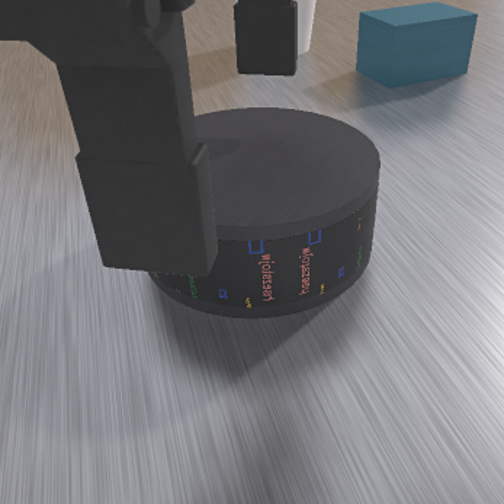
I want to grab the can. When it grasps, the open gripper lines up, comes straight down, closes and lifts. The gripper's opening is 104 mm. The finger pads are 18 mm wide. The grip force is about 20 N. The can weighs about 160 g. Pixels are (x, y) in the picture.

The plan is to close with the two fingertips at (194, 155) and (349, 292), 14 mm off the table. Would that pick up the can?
Yes
